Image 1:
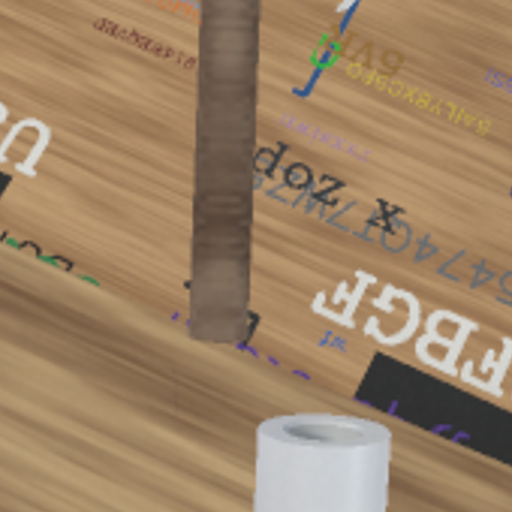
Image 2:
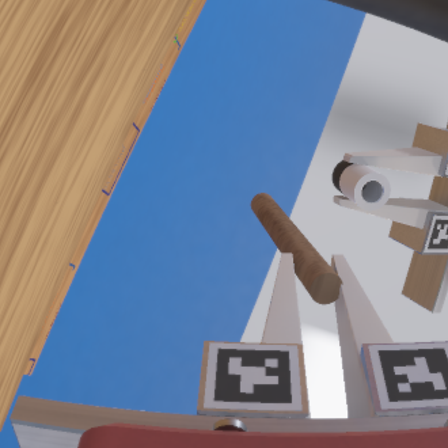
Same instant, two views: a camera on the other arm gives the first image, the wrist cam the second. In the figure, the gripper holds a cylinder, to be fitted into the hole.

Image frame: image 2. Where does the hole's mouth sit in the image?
(372, 191)
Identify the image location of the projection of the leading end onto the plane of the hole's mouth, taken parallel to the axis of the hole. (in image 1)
(217, 355)
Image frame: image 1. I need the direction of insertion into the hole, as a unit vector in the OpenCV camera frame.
[-0.04, 1.00, 0.04]
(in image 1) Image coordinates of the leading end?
(218, 337)
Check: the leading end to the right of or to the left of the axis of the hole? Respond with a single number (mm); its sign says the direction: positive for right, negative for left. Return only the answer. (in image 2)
-38
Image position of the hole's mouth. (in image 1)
(324, 430)
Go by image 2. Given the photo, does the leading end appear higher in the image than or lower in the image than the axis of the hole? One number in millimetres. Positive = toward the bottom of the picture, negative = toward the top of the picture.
1
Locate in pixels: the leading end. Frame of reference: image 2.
(262, 204)
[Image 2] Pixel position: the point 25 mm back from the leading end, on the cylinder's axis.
(280, 228)
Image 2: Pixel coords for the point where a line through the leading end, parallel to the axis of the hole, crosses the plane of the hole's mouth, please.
(260, 202)
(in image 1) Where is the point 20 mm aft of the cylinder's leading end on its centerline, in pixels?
(224, 177)
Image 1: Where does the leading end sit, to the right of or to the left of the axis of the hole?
left
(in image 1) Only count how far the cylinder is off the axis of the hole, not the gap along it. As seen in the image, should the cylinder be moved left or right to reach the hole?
Right
